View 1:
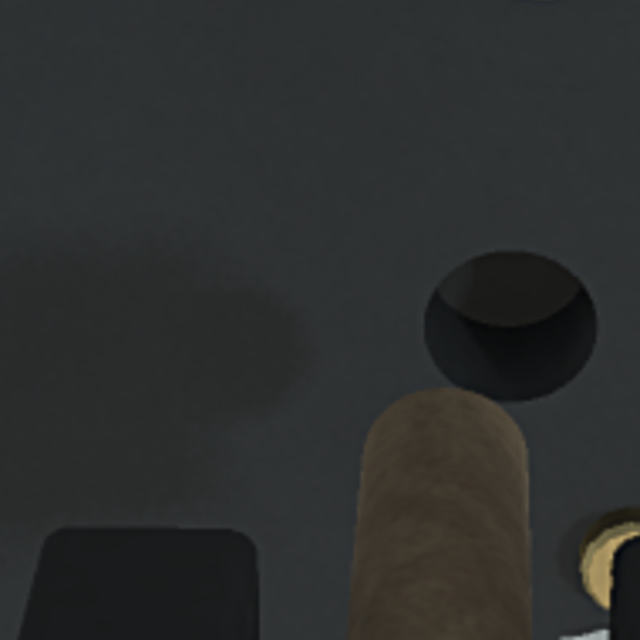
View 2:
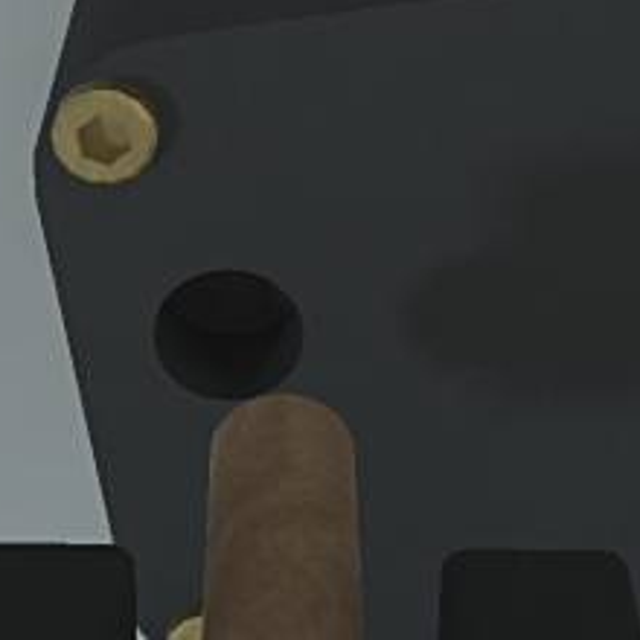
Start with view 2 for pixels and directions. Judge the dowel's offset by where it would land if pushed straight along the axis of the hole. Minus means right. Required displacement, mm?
4 mm
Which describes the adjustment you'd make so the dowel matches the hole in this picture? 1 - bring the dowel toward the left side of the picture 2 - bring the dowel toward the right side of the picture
1
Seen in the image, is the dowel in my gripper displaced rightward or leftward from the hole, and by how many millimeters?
Rightward, 4 mm
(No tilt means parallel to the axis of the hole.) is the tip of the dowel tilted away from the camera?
no
